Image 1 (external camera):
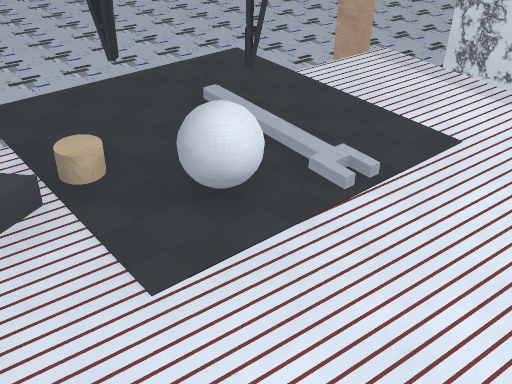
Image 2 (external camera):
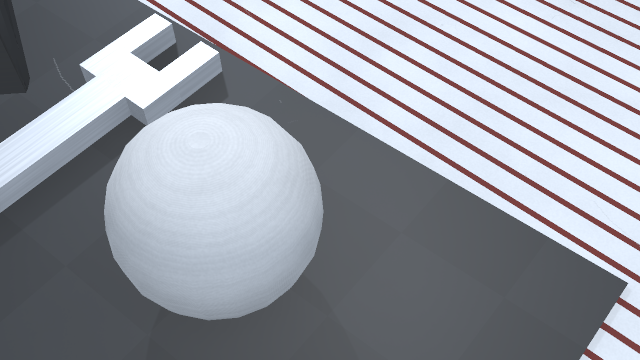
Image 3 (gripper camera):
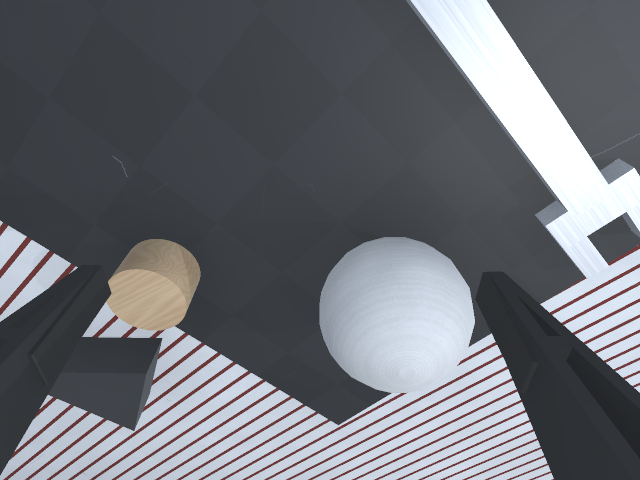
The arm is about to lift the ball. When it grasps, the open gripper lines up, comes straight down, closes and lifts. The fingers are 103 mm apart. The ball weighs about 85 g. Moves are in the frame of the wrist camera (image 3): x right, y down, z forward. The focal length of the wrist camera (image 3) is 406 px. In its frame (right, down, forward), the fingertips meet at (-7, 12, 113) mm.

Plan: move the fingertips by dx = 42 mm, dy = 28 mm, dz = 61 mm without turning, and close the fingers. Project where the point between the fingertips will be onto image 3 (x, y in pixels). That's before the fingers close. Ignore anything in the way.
(401, 332)

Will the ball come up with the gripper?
Yes
